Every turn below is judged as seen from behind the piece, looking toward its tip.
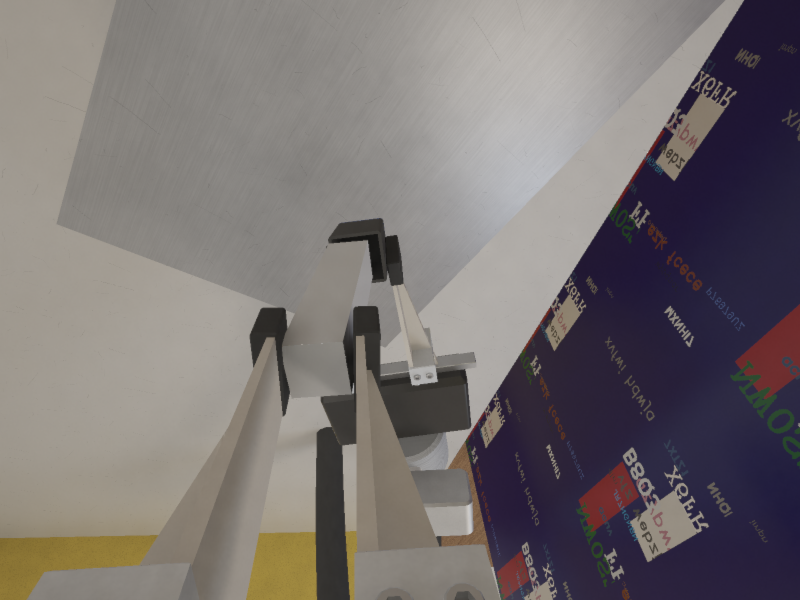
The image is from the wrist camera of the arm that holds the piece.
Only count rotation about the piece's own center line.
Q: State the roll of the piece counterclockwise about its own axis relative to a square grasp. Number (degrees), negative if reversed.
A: 7
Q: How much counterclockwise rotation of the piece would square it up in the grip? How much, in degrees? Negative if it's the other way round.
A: -7
